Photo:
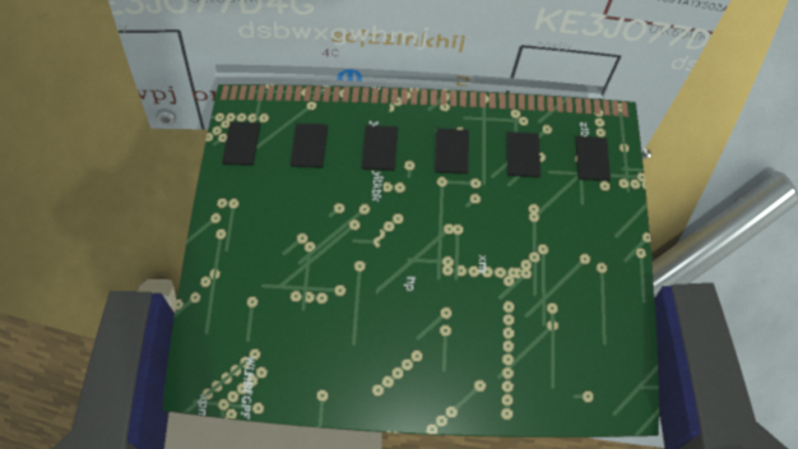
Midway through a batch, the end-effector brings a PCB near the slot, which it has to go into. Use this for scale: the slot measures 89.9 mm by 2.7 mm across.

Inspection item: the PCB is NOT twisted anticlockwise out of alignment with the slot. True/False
False
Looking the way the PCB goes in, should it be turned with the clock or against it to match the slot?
With it
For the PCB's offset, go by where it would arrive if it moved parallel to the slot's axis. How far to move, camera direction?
7.1 mm away from the camera.
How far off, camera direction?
7.1 mm too close to the camera.
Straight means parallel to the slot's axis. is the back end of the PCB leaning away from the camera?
yes
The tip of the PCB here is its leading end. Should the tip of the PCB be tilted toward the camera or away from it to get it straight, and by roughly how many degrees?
Away from the camera, 9°
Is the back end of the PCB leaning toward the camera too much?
No
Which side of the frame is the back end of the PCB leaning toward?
Left
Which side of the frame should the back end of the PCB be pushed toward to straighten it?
Right
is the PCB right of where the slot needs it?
yes
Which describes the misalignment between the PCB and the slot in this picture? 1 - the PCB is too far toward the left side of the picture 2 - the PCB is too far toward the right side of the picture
2
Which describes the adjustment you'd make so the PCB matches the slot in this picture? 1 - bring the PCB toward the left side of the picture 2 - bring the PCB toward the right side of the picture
1
